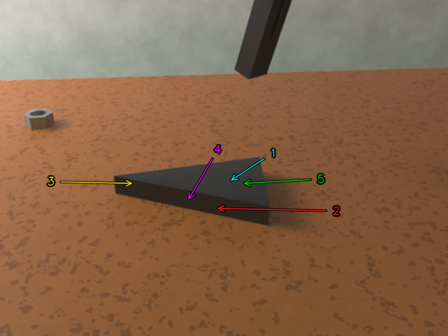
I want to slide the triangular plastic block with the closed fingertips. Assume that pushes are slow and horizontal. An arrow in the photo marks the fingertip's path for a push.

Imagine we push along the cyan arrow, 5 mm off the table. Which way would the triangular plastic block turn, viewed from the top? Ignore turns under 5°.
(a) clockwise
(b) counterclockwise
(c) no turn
a
